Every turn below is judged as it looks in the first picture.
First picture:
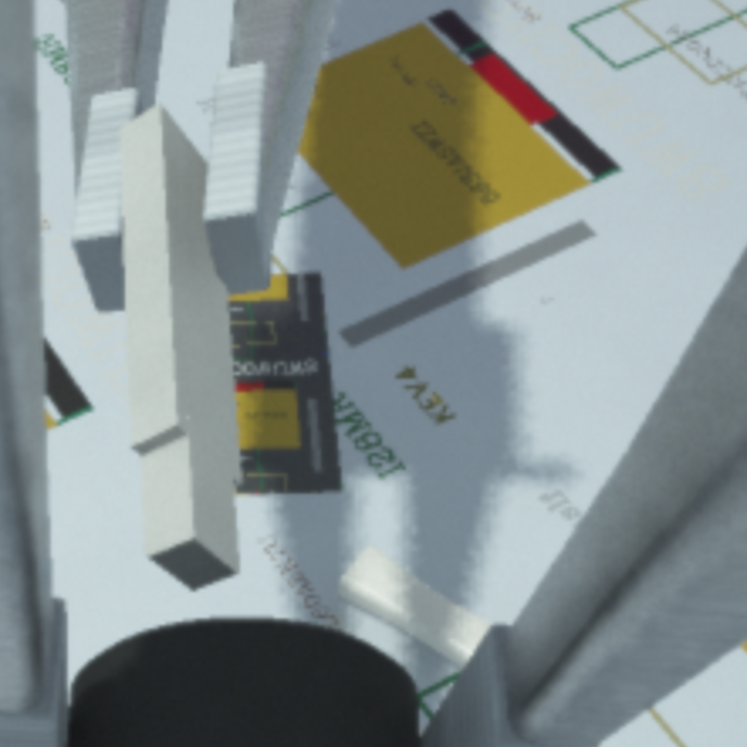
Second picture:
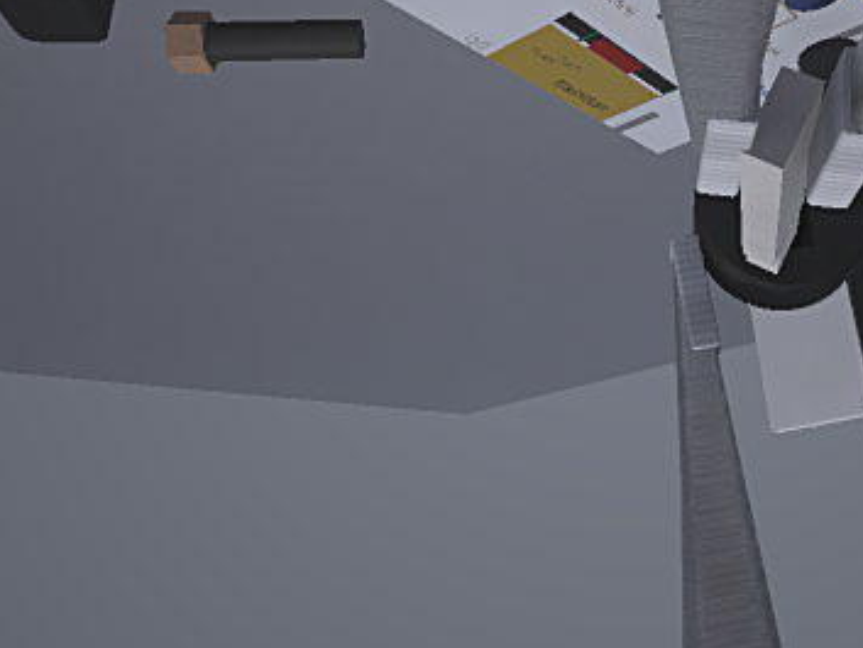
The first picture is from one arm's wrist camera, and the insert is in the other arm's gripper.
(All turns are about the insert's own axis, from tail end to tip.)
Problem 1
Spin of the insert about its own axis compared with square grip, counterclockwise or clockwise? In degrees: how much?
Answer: counterclockwise, 20°
